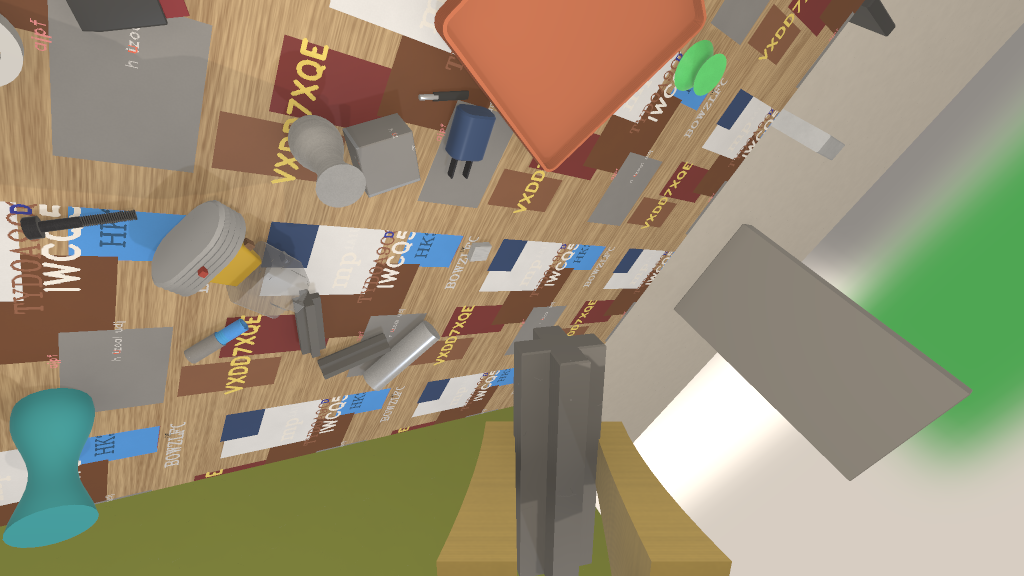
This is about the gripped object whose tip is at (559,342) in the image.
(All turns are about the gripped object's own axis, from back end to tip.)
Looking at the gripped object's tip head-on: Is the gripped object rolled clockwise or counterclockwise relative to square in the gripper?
Counterclockwise
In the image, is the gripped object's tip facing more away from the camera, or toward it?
Toward
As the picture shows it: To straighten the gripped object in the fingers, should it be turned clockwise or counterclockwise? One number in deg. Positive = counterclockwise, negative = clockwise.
-14
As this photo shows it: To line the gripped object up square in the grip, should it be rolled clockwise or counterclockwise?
Clockwise
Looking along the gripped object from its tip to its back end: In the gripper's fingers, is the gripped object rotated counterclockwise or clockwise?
Counterclockwise
